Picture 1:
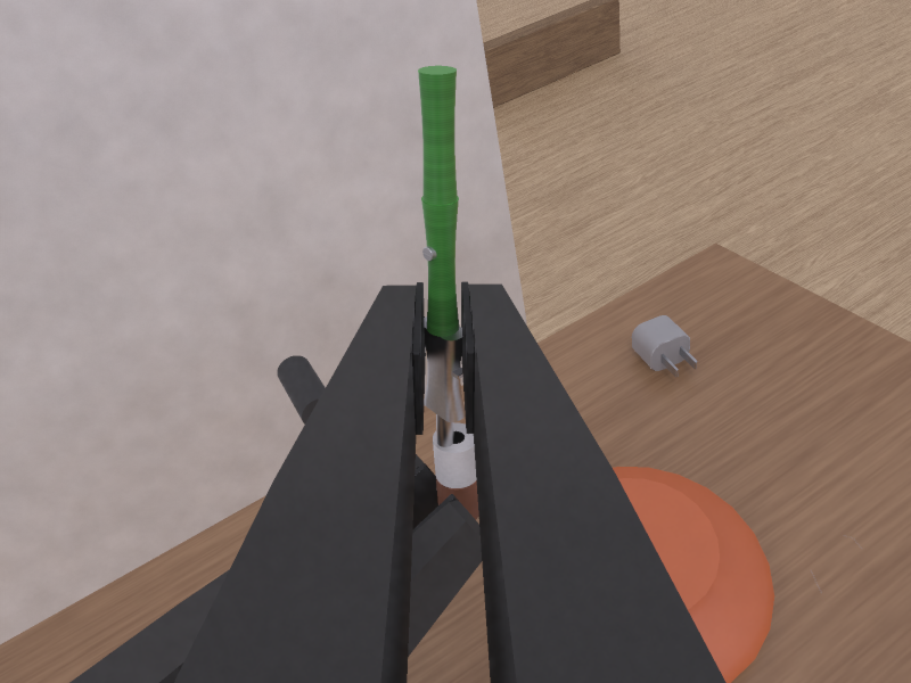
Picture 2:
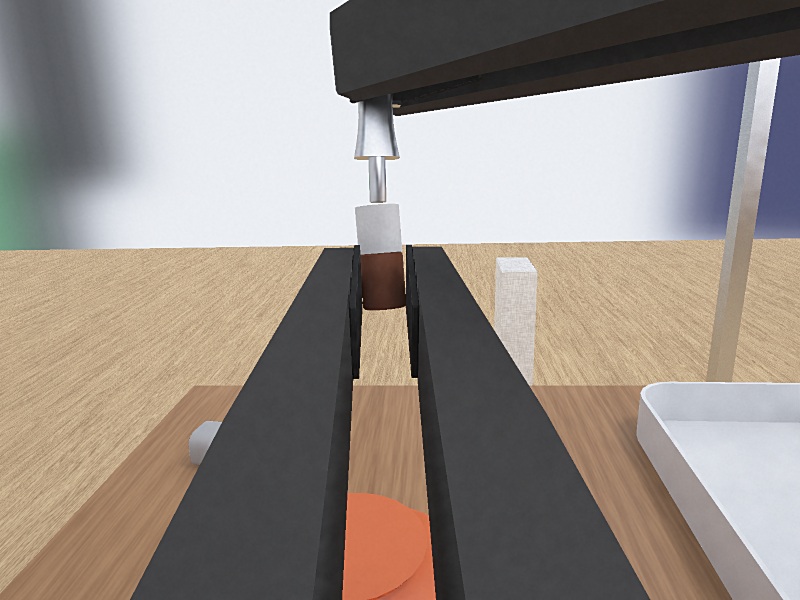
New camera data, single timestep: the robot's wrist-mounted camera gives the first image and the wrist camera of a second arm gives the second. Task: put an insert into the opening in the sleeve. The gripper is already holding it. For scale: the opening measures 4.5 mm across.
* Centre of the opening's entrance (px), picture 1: (455, 437)
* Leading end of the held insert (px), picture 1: (445, 441)
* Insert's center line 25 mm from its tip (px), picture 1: (443, 351)
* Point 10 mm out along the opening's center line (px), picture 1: (452, 402)
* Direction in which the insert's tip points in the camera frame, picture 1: [0.01, 0.82, 0.57]
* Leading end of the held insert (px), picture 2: (378, 202)
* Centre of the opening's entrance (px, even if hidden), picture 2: (376, 206)
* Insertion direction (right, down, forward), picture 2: [0.08, 0.99, 0.09]
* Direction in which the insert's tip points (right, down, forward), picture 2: [0.03, 1.00, 0.07]
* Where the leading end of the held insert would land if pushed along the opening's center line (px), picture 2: (378, 205)
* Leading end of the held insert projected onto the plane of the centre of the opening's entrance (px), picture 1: (445, 443)
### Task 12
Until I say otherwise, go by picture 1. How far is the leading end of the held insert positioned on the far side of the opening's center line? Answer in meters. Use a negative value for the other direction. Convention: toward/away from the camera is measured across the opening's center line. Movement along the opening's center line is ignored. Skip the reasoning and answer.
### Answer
-0.0019
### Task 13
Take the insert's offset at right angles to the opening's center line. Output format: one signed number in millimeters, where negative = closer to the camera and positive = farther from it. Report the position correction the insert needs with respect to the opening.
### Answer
1.9
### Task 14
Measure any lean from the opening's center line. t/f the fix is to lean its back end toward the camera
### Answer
false
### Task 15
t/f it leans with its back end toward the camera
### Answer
true
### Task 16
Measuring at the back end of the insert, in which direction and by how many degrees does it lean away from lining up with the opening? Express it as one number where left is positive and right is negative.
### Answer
-2°
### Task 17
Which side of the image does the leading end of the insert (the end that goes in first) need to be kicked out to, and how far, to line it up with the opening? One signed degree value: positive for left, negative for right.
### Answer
-2°
